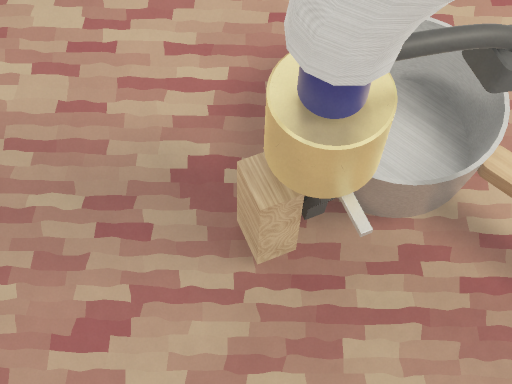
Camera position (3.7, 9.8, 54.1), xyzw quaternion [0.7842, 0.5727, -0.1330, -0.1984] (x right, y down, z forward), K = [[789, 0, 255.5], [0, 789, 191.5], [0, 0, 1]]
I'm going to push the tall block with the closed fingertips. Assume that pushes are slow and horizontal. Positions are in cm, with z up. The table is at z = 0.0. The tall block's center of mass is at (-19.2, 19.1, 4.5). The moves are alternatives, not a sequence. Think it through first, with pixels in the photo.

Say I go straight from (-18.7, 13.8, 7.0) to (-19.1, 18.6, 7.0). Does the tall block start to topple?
Center of mass: (268, 208)
Path: (194, 219) to (262, 194)
The push is 7.0 cm up, and the edge of the base is 1.6 cm past the center of mass.
Tipping takes table friction over about 0.2, and most tables have more.
Answer: Yes

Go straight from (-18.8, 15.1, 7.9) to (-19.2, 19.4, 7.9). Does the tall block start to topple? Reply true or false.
Center of mass: (268, 208)
Path: (213, 206) to (273, 184)
The push is 7.9 cm up, and the edge of the base is 1.6 cm past the center of mass.
Tipping takes table friction over about 0.2, and most tables have more.
Answer: true
